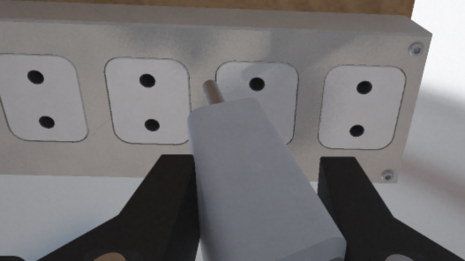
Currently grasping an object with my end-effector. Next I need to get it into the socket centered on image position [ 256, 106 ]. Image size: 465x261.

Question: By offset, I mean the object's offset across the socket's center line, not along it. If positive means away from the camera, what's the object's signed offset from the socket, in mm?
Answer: -9.0 mm
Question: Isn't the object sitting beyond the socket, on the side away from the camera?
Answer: No
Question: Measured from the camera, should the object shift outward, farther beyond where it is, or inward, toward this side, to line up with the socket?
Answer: Outward
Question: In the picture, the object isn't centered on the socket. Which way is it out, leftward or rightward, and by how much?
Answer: Leftward, 14.4 mm
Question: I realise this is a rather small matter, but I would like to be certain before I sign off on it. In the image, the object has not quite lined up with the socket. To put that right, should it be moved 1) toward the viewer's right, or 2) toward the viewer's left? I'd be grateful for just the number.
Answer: 1
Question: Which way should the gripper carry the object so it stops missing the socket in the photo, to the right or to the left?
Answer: It should carry it to the right.
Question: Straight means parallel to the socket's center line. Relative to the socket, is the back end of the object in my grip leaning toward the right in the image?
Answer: Yes
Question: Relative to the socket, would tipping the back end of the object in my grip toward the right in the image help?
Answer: No
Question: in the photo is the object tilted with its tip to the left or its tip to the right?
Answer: left
